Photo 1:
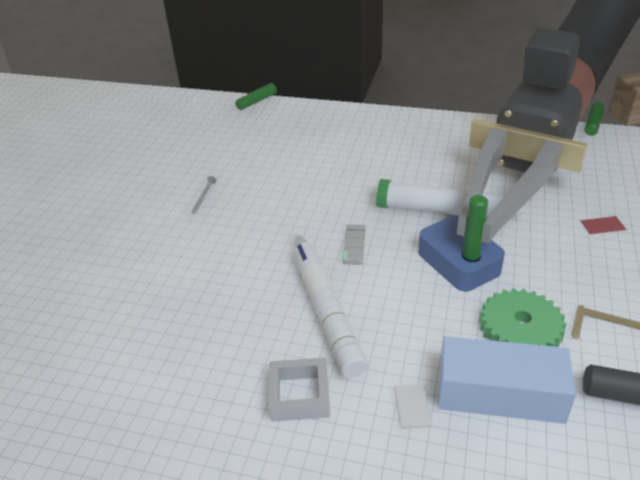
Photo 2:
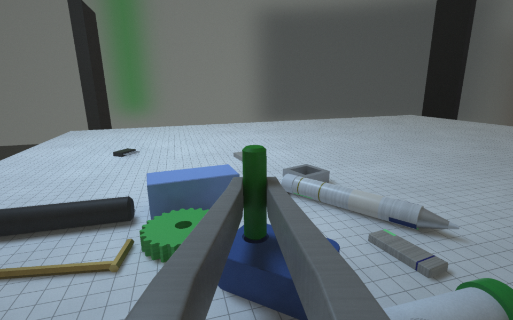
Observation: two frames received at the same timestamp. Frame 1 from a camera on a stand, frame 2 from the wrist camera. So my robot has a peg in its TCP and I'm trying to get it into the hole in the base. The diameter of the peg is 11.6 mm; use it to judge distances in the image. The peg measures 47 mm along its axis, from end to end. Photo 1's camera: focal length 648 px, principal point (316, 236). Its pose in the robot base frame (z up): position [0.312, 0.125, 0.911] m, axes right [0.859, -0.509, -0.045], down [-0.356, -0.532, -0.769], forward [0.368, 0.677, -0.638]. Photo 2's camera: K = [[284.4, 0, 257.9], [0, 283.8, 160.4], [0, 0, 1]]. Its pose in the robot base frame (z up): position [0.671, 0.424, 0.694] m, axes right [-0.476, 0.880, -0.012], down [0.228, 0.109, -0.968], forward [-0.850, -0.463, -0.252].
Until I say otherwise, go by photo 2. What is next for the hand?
It's lined up and straight, so slide it straight in.
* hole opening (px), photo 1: (471, 255)
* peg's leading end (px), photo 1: (471, 255)
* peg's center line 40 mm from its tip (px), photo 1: (478, 207)
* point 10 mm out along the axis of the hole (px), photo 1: (473, 244)
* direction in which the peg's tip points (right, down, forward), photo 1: [0.05, 0.77, 0.63]
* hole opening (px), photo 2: (255, 236)
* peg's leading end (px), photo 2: (255, 235)
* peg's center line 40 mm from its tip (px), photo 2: (254, 161)
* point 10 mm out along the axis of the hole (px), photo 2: (255, 218)
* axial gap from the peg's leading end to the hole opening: 0.2 mm
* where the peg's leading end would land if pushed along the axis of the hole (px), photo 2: (255, 236)
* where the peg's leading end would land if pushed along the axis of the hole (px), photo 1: (471, 255)
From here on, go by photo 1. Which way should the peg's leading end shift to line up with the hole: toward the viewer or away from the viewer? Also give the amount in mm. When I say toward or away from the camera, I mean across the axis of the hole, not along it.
away, 0.1 mm
